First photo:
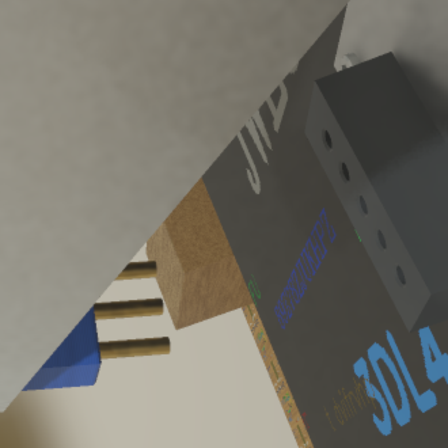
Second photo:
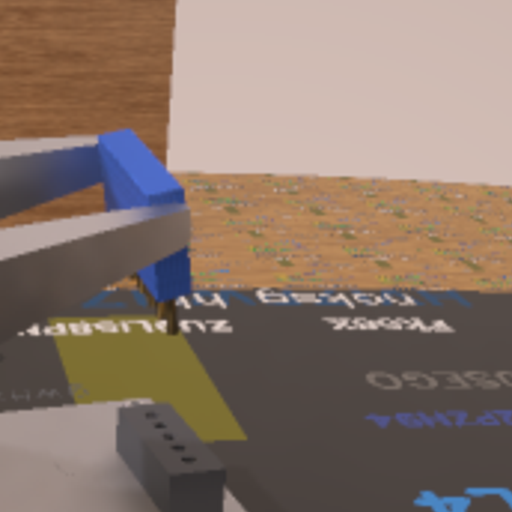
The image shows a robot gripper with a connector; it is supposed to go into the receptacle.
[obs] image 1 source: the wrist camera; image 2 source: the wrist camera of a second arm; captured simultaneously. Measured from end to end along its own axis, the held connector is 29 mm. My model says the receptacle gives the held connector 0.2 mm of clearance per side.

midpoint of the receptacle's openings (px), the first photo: [361, 205]
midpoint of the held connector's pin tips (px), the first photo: [155, 269]
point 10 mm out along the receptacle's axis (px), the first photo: [280, 234]
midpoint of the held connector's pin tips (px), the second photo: [152, 303]
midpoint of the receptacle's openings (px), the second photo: [169, 436]
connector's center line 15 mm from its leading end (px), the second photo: [145, 230]
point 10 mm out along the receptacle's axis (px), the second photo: [172, 386]
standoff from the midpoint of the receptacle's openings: 26.1 mm
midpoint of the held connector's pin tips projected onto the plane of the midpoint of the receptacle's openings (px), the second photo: [146, 436]
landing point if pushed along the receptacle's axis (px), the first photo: [370, 191]

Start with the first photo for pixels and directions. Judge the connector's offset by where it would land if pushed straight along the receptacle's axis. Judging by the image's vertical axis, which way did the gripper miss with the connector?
Up

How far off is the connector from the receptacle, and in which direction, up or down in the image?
1.3 mm up

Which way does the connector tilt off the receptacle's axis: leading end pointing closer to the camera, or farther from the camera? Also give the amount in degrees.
6 degrees farther

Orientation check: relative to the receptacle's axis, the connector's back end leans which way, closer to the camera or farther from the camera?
closer

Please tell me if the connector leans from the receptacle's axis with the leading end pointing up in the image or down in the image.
down

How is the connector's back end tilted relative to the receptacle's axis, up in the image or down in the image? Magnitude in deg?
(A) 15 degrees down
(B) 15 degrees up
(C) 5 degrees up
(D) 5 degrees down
B

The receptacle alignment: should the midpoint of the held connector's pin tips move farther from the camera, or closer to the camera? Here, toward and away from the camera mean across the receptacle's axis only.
farther

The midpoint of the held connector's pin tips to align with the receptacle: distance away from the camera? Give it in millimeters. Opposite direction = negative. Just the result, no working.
4.2
